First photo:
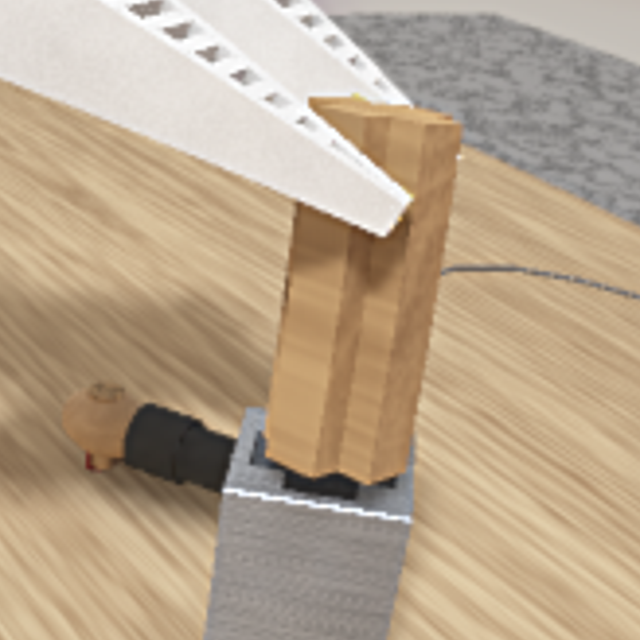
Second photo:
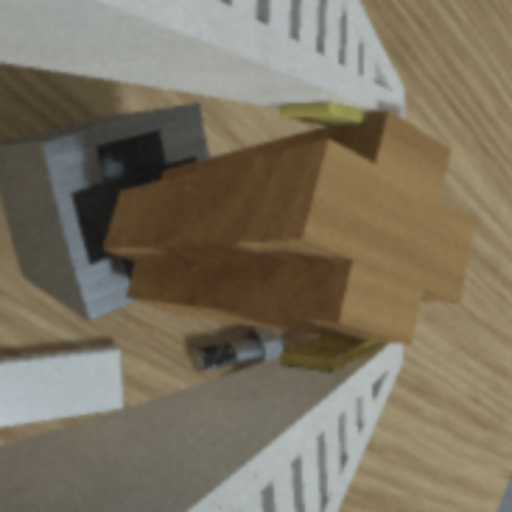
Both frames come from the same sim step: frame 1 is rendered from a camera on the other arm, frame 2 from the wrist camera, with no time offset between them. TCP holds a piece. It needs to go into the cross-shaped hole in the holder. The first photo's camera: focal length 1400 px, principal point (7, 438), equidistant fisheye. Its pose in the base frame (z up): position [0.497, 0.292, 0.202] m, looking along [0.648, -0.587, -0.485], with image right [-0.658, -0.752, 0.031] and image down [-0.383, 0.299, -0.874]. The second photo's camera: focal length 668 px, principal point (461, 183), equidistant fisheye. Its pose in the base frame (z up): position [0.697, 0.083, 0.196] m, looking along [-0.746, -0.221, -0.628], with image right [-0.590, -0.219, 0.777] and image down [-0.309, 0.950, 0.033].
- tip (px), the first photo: (333, 454)
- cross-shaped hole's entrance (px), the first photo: (325, 459)
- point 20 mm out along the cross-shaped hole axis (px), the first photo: (338, 374)
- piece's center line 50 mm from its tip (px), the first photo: (370, 214)
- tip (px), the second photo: (169, 242)
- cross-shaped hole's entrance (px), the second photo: (143, 208)
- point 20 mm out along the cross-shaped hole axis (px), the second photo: (185, 214)
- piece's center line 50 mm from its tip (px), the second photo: (305, 234)
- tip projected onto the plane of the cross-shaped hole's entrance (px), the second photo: (158, 240)
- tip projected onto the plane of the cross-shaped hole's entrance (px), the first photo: (329, 478)

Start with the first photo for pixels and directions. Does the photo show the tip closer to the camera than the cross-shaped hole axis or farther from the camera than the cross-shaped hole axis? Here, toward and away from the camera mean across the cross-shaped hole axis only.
closer

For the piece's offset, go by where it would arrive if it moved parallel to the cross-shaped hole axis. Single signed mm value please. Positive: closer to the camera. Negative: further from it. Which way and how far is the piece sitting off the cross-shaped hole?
7.7

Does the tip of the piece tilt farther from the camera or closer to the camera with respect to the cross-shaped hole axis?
closer

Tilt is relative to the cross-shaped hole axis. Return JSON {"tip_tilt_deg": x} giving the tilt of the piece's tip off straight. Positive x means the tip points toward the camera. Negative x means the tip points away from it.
{"tip_tilt_deg": 8}

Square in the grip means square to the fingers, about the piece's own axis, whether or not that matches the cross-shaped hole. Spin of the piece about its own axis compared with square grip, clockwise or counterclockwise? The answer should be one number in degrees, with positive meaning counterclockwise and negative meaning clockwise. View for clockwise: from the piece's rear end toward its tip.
-21

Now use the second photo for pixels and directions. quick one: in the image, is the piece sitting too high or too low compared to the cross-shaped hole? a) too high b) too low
b

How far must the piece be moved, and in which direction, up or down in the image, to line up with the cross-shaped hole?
6.2 mm up

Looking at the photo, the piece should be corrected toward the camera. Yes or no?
Yes

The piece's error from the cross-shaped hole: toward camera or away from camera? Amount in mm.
Away from camera, 5.0 mm.
